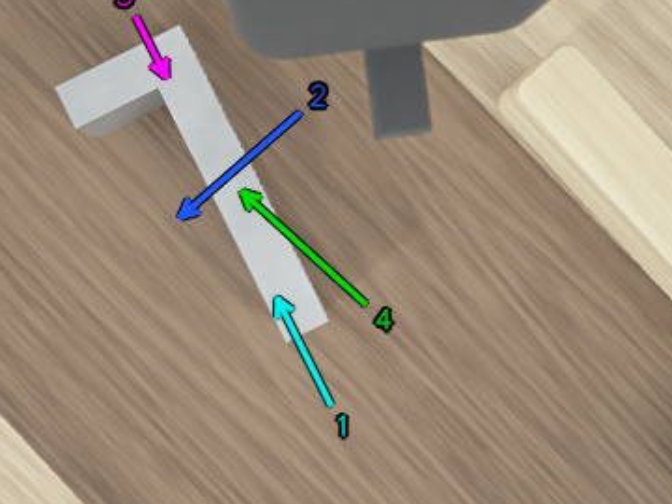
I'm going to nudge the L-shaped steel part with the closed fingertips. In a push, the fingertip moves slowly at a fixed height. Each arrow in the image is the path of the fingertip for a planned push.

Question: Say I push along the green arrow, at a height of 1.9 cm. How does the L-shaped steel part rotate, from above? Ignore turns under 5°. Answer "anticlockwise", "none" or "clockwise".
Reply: clockwise
